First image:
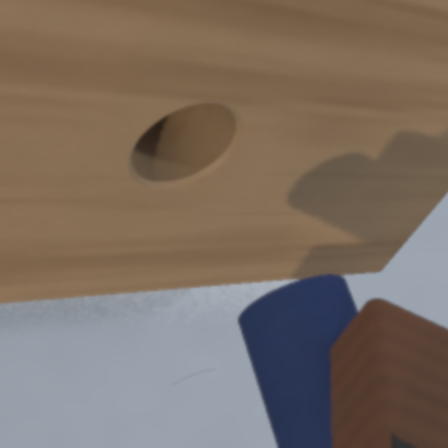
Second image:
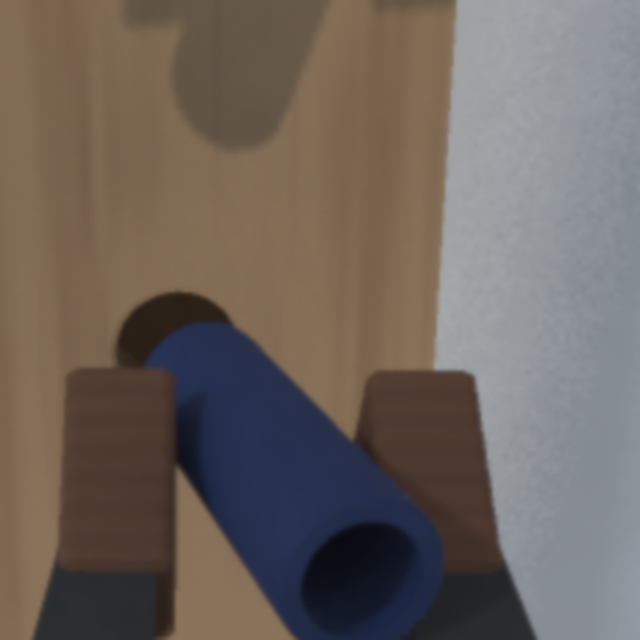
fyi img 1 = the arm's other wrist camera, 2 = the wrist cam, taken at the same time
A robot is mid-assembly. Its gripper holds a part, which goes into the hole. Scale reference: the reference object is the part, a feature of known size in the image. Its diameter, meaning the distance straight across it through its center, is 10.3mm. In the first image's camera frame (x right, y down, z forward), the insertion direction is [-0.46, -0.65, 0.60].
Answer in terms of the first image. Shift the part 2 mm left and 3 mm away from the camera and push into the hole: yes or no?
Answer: No. That move goes the wrong way. Swing the part's rear end 9 degrees right and 7 degrees towards the camera, pivoting on its tip. Shift the part 2 mm left and 3 mm towards the camera. Then push it straight in.
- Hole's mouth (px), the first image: [187, 147]
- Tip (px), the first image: [292, 301]
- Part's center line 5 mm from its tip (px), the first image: [311, 355]
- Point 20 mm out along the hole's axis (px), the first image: [275, 315]
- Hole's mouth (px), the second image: [178, 353]
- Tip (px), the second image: [204, 386]
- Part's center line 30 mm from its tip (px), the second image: [350, 565]
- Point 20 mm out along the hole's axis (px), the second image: [197, 435]
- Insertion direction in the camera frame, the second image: [-0.07, -0.36, 0.93]
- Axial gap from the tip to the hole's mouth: 18 mm
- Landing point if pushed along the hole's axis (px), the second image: [185, 316]
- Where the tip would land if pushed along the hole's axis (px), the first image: [211, 153]
